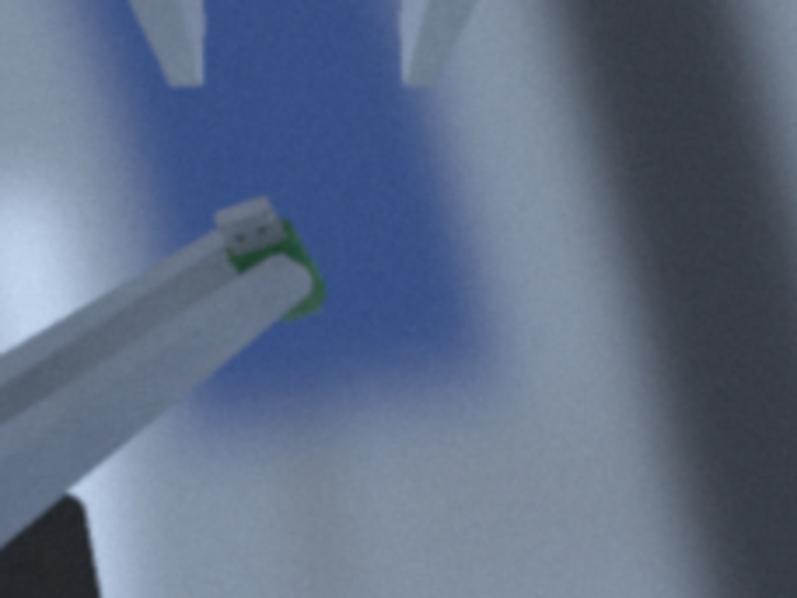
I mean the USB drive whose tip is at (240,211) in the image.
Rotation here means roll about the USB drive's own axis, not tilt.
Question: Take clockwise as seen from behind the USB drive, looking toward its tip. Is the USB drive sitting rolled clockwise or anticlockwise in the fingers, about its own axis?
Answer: anticlockwise
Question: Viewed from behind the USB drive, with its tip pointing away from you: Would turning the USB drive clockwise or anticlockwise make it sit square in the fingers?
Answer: clockwise
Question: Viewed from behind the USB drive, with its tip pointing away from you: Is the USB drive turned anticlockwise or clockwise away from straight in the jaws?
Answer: anticlockwise
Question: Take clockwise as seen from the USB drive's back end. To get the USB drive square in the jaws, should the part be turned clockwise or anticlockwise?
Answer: clockwise
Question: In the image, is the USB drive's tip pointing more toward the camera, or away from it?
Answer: toward
